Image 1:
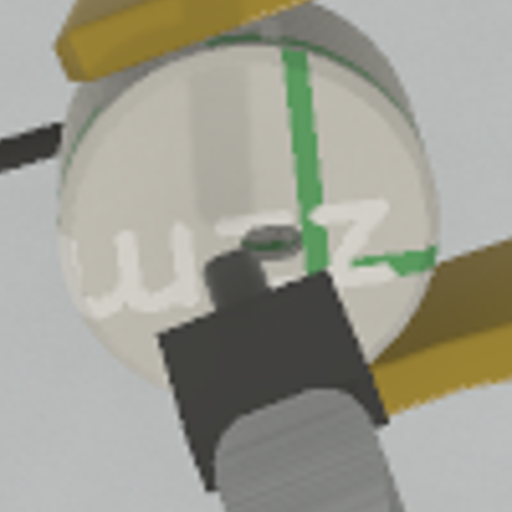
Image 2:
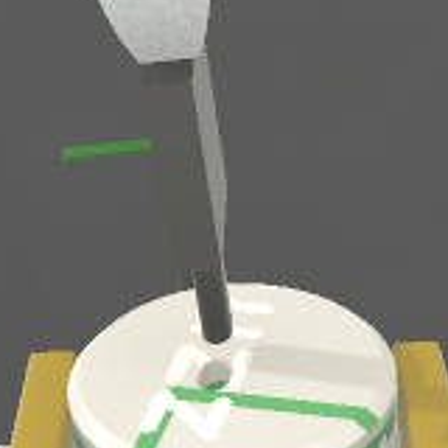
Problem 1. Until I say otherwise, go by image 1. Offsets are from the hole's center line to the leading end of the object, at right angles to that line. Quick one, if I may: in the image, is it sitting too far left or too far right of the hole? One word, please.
left

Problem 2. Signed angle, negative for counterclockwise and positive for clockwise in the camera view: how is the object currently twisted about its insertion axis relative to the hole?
-13°

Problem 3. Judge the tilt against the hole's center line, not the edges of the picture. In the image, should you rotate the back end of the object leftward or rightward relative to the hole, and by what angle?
Leftward, 5°

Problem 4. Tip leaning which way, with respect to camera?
Toward the camera.

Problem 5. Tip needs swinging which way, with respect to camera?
Away from the camera.

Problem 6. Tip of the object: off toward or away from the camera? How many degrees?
Toward, 3°
